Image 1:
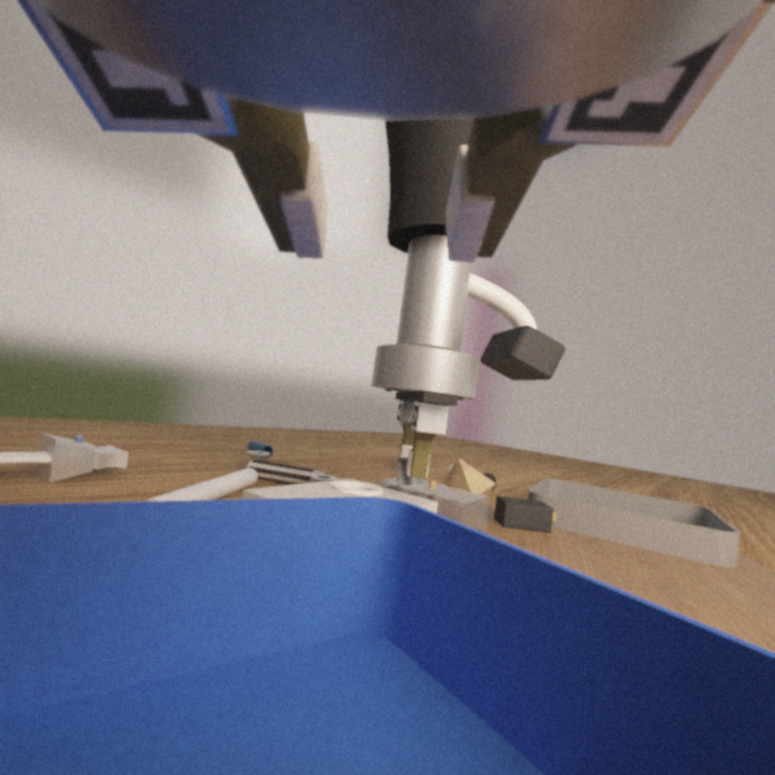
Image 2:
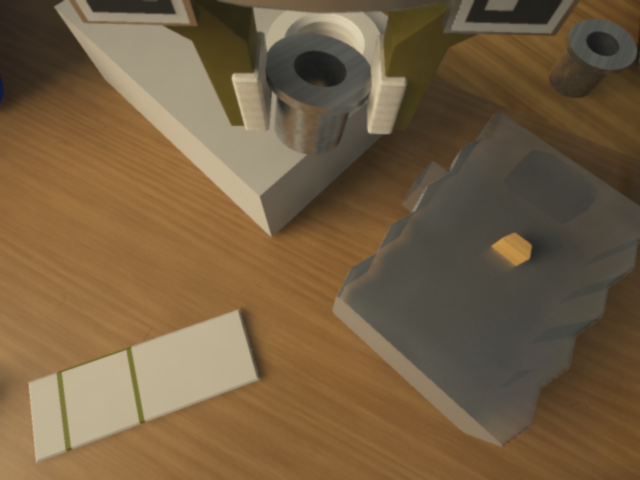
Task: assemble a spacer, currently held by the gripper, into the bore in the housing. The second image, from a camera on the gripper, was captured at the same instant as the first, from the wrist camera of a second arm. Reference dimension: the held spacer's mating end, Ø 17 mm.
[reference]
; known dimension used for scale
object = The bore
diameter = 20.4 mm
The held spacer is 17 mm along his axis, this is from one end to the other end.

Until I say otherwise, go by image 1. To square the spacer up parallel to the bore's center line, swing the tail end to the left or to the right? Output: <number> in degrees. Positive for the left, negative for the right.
-10

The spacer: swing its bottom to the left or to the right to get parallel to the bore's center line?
left

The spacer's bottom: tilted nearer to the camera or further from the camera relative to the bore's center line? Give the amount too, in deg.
7 degrees nearer

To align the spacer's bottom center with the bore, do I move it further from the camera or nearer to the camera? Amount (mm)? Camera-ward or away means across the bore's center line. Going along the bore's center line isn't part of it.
1.9 mm nearer
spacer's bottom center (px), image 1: (410, 484)
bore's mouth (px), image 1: (356, 486)
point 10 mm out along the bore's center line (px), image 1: (358, 470)
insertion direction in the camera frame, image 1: [-0.13, 0.99, -0.03]
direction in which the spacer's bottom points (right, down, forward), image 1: [0.04, 0.99, -0.16]
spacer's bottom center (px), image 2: (308, 128)
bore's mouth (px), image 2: (324, 42)
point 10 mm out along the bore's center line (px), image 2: (325, 11)
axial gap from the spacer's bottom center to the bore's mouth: 5.1 mm
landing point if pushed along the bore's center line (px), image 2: (308, 140)
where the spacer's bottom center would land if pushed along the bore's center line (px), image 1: (409, 492)

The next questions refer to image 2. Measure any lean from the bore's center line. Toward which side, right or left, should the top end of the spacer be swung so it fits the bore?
left

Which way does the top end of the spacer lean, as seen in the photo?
Right
